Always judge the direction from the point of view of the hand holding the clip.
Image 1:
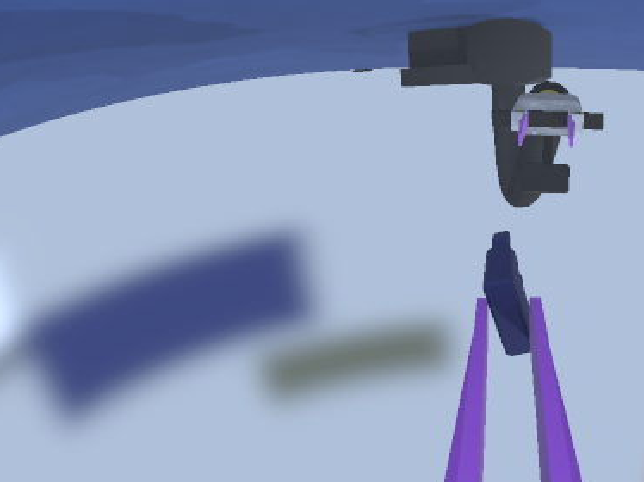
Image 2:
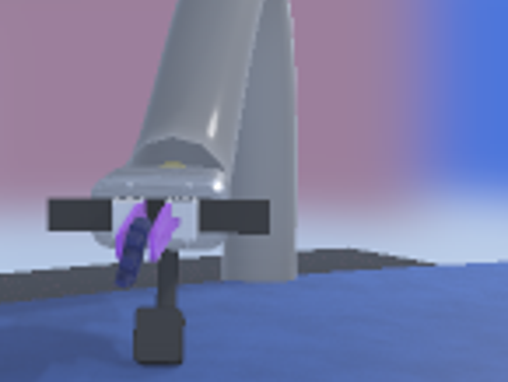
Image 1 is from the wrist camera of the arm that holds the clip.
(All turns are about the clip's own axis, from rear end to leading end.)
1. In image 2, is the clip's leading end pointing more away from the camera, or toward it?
Toward
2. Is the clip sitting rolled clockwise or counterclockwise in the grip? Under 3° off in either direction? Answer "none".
Counterclockwise
